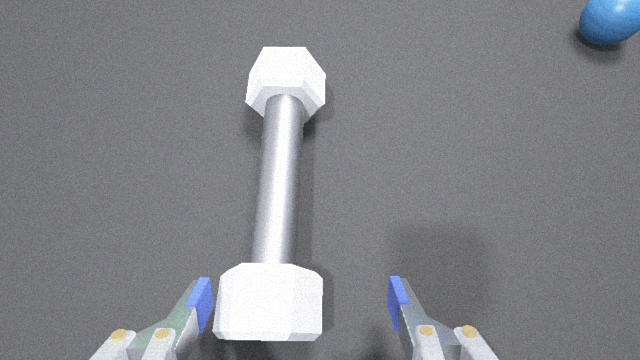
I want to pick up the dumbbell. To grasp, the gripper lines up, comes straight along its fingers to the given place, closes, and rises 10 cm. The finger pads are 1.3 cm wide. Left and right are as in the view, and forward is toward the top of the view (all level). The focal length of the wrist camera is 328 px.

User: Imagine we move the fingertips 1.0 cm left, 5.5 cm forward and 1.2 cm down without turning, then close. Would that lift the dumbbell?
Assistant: Yes

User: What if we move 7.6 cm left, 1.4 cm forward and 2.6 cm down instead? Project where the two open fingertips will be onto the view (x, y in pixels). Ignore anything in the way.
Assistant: (89, 271) and (237, 269)

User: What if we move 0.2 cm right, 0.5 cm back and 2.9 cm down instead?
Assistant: (230, 309) and (382, 308)

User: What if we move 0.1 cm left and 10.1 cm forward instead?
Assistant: (234, 111) and (370, 111)

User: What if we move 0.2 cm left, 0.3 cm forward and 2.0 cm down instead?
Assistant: (219, 290) and (375, 289)

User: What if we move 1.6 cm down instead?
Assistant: (221, 296) and (381, 294)
